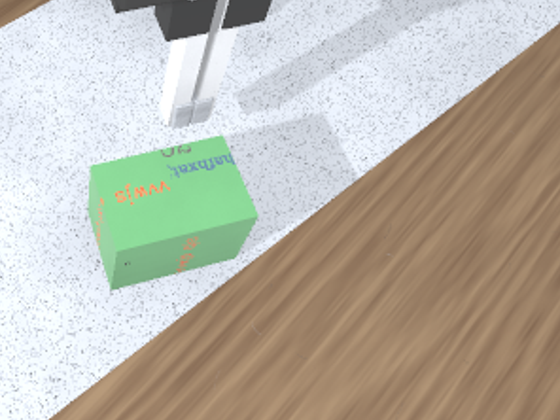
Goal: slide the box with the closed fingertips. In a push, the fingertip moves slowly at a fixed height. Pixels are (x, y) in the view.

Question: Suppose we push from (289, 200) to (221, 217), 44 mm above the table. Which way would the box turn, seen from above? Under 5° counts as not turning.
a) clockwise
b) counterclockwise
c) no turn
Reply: a
